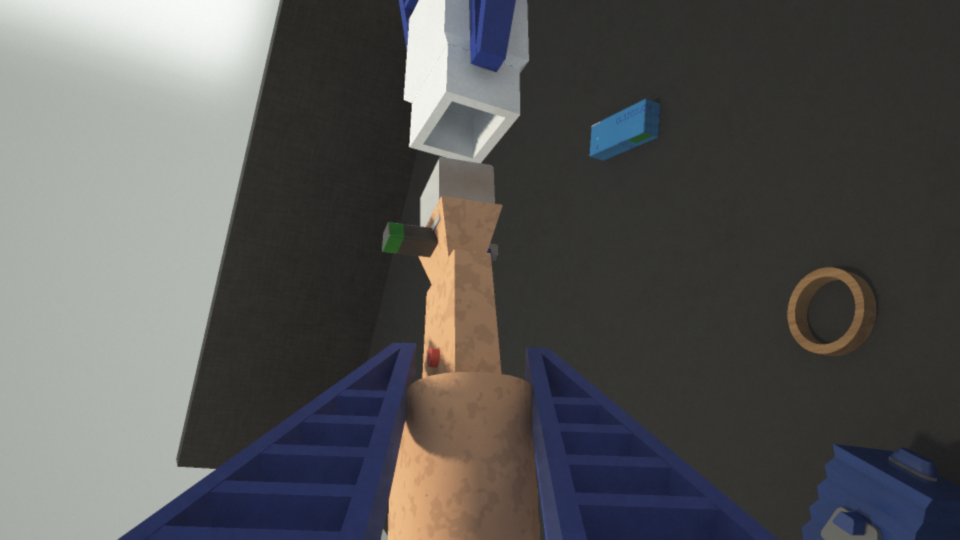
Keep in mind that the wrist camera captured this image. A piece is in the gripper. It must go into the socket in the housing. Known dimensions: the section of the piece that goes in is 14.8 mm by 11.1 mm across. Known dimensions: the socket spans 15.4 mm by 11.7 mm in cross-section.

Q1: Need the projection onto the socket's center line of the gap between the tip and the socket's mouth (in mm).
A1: 10.5
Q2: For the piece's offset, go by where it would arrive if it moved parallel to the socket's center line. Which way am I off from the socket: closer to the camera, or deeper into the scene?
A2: Deeper into the scene.
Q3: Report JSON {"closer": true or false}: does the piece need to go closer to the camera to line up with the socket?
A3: {"closer": true}
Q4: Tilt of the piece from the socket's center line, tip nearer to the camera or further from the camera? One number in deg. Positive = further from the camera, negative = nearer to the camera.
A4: -1
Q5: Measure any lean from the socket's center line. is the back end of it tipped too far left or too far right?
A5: right
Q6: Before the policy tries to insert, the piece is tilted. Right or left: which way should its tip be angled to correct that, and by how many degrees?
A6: Right, 2 degrees
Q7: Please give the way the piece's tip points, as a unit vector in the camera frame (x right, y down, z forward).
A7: [-0.03, -0.90, 0.44]
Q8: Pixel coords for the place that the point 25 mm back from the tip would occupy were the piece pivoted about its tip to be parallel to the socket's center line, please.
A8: (452, 291)
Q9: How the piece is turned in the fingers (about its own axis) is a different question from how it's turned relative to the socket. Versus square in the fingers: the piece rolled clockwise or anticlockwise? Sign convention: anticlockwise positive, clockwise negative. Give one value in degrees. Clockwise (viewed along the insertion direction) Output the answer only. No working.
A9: -17
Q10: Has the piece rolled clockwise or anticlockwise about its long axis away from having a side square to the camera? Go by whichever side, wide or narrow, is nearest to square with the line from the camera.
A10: clockwise
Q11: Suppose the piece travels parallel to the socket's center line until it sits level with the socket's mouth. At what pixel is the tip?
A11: (457, 138)
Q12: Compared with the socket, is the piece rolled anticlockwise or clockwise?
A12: anticlockwise
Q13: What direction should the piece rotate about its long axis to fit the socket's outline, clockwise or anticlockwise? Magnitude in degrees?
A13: 7° clockwise
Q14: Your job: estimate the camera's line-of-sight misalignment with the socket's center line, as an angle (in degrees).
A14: 52
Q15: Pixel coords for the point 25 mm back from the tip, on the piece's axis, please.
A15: (457, 292)
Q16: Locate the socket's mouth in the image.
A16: (463, 131)
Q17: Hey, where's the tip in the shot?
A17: (455, 179)
